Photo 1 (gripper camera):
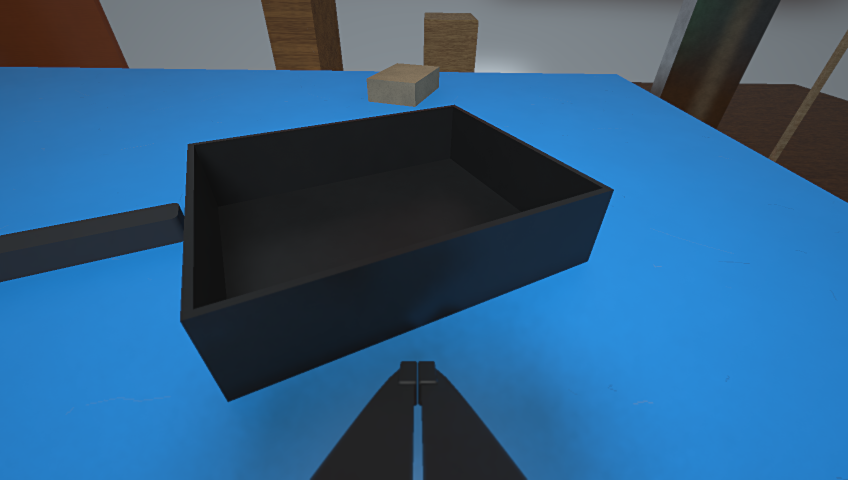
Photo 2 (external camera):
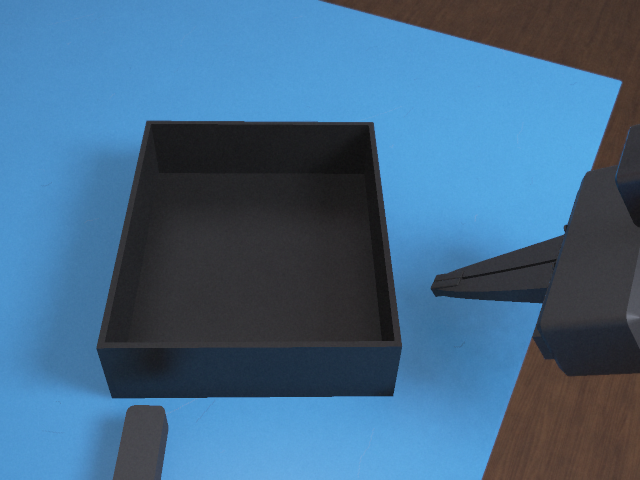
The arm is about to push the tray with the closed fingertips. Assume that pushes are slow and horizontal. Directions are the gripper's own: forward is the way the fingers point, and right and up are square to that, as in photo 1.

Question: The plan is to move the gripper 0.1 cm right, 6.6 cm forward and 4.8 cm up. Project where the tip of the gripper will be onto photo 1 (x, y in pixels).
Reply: (419, 246)

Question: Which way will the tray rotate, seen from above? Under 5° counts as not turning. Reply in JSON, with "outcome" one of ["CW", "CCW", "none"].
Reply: {"outcome": "CCW"}

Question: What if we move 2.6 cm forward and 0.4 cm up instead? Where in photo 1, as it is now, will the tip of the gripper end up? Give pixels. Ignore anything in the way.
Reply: (417, 342)

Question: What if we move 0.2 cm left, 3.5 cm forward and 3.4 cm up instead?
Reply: (413, 278)

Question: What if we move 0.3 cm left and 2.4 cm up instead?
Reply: (410, 310)

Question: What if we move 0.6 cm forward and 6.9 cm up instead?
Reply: (417, 201)

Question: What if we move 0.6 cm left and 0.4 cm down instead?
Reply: (403, 380)
